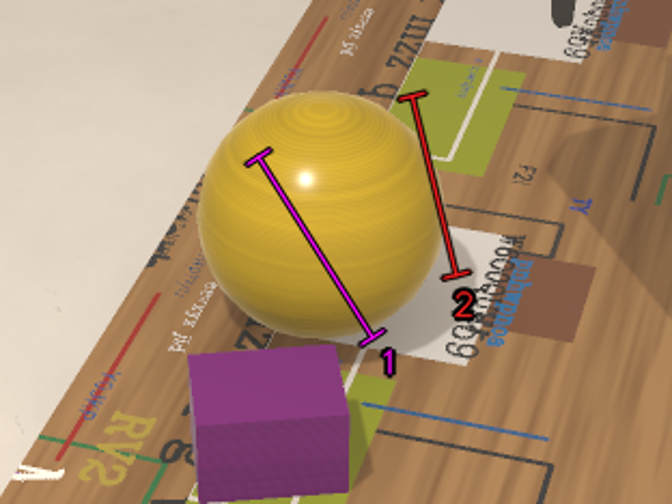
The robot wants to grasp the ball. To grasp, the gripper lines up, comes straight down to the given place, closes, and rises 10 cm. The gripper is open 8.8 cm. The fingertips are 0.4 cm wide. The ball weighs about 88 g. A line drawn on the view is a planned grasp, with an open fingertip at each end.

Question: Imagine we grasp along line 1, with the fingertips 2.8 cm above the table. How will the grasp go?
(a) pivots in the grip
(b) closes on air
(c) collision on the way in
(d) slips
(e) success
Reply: e
